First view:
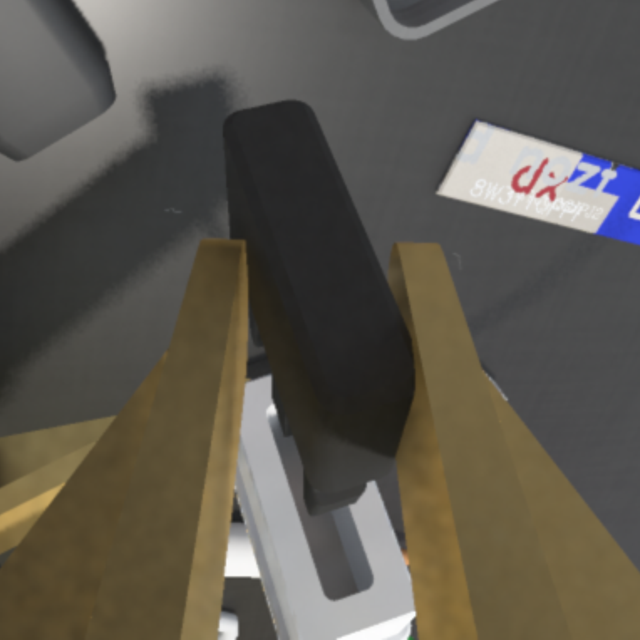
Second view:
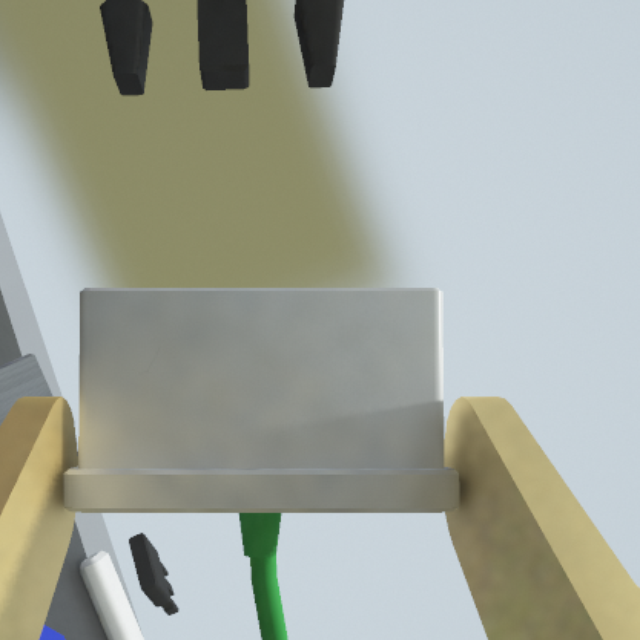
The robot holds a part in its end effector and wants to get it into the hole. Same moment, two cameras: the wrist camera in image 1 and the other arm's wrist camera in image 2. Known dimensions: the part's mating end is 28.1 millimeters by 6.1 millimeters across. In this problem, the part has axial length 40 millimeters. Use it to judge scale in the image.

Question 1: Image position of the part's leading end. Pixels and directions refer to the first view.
(300, 411)
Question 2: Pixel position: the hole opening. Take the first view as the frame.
(317, 492)
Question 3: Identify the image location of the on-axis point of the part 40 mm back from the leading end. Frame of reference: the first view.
(315, 233)
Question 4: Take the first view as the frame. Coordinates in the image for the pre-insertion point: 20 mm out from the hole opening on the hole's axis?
(326, 449)
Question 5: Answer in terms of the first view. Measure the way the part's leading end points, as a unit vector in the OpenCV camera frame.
[-0.03, 0.56, 0.83]
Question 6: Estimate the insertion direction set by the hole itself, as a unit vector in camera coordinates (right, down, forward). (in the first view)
[-0.04, 0.53, 0.85]
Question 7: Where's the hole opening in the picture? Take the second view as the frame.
(259, 299)
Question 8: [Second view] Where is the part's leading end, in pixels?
(225, 80)
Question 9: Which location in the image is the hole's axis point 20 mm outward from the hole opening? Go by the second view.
(259, 132)
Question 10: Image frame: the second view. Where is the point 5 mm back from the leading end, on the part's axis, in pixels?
(223, 39)
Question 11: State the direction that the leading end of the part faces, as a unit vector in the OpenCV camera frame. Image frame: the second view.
[0.04, 1.00, -0.05]
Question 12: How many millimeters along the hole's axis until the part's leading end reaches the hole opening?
25.3 mm
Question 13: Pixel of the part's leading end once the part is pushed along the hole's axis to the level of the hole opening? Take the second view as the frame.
(225, 296)
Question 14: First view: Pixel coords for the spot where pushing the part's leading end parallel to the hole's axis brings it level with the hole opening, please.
(294, 470)
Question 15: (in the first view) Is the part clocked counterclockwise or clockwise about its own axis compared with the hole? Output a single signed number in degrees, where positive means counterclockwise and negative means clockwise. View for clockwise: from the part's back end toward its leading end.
-1
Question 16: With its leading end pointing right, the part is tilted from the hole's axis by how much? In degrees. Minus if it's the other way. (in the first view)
+1
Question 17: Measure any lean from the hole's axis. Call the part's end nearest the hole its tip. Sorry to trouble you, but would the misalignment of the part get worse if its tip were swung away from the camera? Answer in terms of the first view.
No
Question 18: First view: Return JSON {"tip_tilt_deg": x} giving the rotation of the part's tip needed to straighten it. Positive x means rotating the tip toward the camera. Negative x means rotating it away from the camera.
{"tip_tilt_deg": -2}
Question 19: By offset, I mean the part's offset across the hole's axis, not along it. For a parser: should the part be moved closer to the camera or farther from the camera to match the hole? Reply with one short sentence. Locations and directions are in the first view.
It should be moved closer to the camera.
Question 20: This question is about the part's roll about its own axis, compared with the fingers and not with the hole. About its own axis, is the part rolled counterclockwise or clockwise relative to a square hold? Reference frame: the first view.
counterclockwise
